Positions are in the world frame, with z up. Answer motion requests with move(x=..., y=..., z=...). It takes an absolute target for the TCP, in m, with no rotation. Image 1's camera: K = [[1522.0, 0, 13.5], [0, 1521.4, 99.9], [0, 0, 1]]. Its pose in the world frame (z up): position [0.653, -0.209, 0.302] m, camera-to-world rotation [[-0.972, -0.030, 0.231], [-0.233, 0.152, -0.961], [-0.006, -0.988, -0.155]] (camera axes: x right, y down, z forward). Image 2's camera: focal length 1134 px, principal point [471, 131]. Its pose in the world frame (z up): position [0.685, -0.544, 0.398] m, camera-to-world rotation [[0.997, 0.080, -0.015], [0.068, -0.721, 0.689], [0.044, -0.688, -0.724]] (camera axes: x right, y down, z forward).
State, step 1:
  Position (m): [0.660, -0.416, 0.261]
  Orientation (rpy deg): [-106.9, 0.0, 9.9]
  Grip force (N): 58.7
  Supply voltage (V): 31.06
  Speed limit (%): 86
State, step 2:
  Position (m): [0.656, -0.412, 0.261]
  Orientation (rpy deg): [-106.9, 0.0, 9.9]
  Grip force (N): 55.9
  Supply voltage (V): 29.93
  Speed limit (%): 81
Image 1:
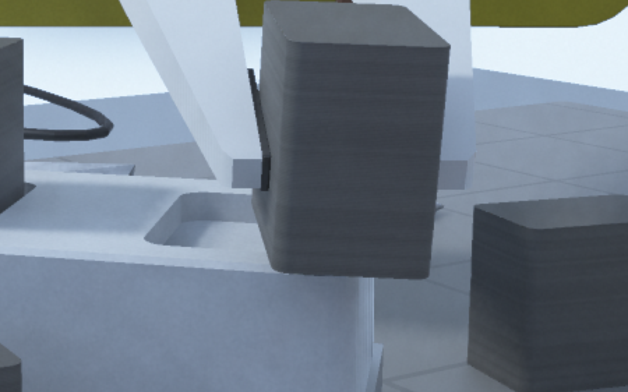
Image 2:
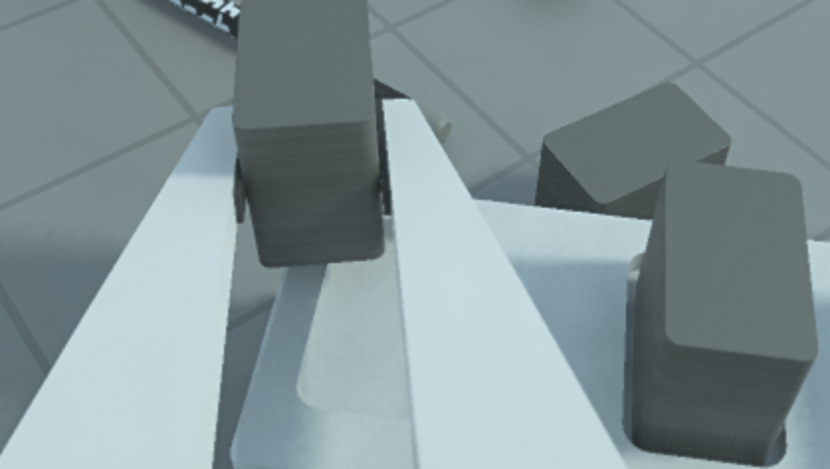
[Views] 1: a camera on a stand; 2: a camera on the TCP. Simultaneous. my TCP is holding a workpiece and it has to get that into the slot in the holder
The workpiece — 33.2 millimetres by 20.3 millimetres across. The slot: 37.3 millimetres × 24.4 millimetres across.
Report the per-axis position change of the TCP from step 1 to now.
[-0.004, 0.004, 0.000]

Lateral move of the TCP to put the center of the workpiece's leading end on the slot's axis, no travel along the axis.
move(x=0.671, y=-0.433, z=0.261)

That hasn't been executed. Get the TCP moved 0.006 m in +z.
move(x=0.656, y=-0.412, z=0.267)
